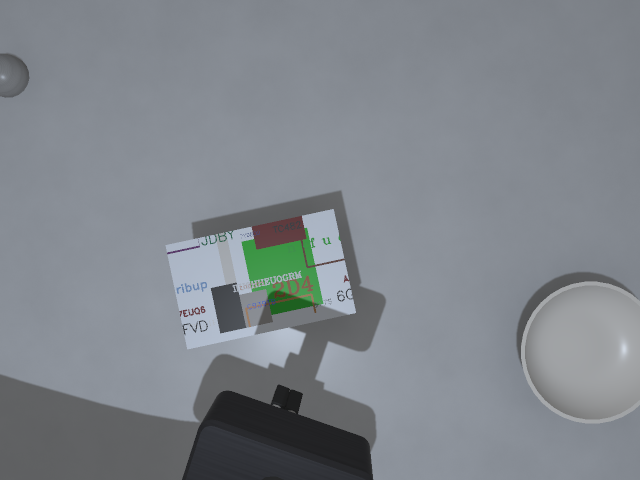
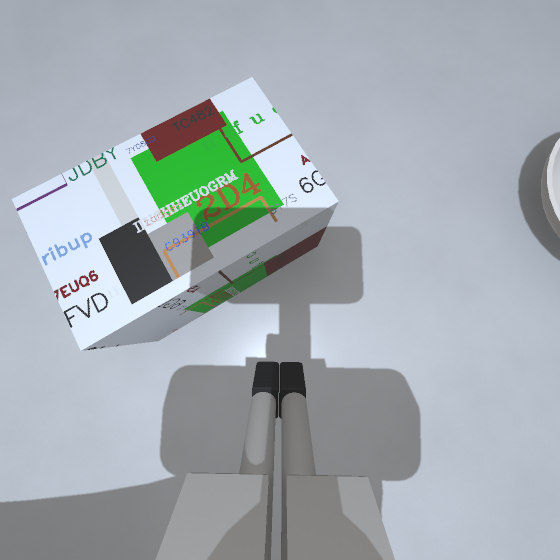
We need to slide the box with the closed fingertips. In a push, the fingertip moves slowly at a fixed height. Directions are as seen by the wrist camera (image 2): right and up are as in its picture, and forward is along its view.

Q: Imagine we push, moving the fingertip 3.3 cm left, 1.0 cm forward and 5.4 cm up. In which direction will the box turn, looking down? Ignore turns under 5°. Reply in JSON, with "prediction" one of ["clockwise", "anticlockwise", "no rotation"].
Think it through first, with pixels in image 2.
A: The push goes from (279, 375) to (205, 244).
In image 2, it goes mostly up.
The center of mass is at (198, 228). Projected to the push's height, it's at (185, 212).
The push's line passes through the center of mass.
Pushing up, through the center of mass, slides it with almost no turn.
Answer: {"prediction": "no rotation"}
